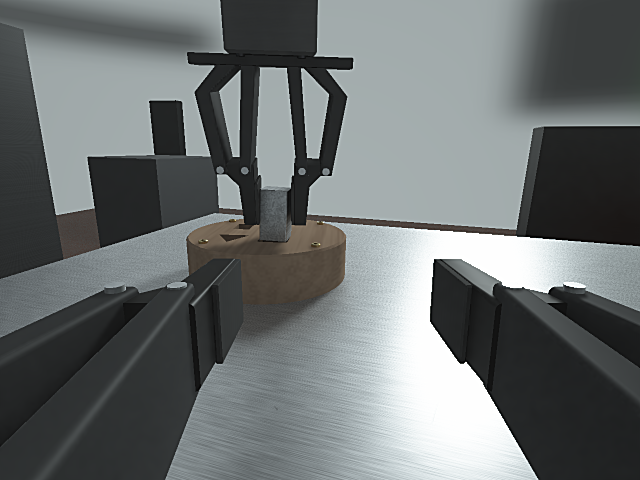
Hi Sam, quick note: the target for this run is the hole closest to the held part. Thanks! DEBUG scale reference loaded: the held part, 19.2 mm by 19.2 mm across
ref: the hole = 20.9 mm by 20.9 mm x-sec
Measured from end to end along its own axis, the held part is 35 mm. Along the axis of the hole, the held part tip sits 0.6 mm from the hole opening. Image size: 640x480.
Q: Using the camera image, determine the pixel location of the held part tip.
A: (275, 237)
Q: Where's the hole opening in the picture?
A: (274, 238)
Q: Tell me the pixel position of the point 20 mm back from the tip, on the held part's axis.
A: (276, 210)
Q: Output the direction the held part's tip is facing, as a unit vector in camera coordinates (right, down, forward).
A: [-0.05, 0.96, 0.27]
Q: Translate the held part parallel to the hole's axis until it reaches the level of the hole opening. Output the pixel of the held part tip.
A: (275, 238)
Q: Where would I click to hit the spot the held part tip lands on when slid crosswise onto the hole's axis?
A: (274, 237)
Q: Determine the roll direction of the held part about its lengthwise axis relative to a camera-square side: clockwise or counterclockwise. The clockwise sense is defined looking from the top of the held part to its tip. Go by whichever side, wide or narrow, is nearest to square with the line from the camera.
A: Clockwise
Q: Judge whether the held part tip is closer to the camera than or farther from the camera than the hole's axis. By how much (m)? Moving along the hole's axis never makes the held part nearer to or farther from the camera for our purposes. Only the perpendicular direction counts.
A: Hard to tell from this view: somewhere between 0.0090 m closer and 0.0030 m farther. I'd look again from closer, or from another side.
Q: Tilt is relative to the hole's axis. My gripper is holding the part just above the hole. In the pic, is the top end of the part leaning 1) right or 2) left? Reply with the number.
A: 1
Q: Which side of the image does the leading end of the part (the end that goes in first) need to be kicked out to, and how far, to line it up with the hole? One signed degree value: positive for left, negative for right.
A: -2°
